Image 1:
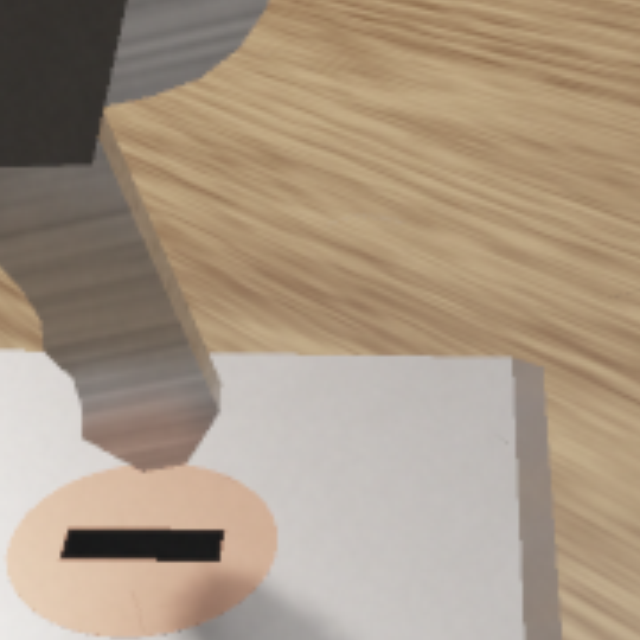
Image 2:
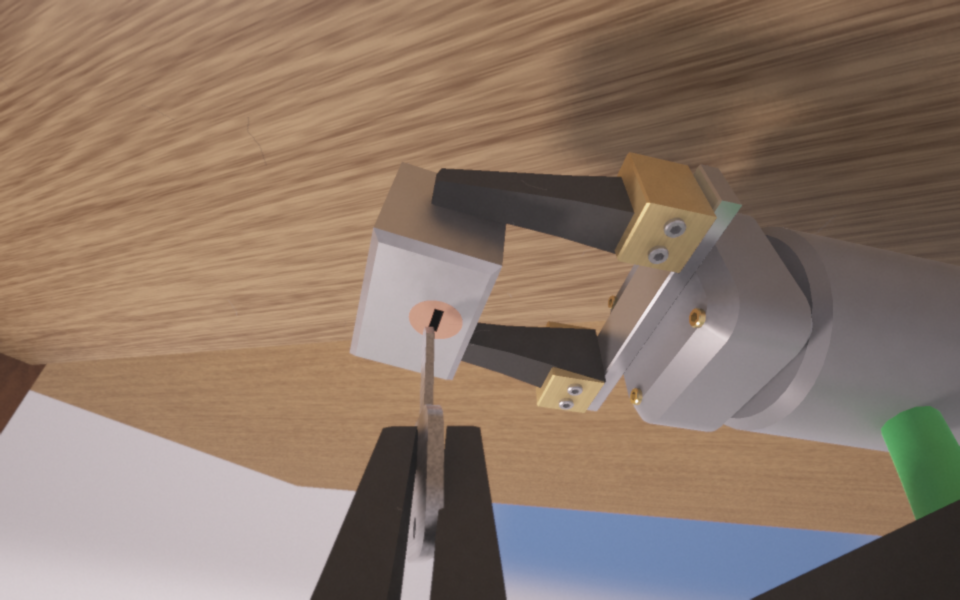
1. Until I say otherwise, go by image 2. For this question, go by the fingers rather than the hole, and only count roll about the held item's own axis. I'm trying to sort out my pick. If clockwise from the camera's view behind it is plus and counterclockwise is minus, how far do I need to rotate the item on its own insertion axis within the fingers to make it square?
-16°

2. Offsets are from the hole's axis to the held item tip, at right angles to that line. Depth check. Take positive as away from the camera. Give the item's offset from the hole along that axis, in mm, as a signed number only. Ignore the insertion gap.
-1.4

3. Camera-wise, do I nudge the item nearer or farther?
farther

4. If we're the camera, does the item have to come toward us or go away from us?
away from us

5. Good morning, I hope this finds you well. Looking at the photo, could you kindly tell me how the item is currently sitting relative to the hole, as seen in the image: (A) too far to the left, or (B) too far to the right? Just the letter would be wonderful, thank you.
A

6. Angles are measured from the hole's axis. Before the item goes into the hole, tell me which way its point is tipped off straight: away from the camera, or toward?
Toward

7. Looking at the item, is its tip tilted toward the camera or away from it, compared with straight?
toward

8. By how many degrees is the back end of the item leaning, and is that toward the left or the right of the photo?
10°, toward the right.

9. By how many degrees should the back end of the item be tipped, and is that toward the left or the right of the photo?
10°, toward the left.
